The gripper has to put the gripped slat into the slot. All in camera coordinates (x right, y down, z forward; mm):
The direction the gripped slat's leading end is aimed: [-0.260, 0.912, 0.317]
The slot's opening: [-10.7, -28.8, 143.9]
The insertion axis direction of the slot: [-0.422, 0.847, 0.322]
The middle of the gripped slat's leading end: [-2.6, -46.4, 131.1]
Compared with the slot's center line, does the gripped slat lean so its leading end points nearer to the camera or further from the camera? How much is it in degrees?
Nearer, 2°

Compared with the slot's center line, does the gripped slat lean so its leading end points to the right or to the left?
Right

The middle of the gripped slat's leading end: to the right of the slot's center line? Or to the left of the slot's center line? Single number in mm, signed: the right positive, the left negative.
-1.5

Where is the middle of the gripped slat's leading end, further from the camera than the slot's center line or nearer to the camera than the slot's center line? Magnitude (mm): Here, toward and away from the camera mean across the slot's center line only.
Nearer, 5.7 mm
